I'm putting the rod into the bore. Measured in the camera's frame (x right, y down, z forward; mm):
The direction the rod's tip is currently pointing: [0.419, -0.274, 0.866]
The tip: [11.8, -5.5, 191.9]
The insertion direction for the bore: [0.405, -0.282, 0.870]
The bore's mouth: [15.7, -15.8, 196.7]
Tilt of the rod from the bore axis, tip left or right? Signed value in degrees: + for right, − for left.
1
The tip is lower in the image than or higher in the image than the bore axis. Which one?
Lower
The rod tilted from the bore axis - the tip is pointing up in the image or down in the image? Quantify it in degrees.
0 degrees
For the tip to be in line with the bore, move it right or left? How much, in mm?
Right, 0.4 mm
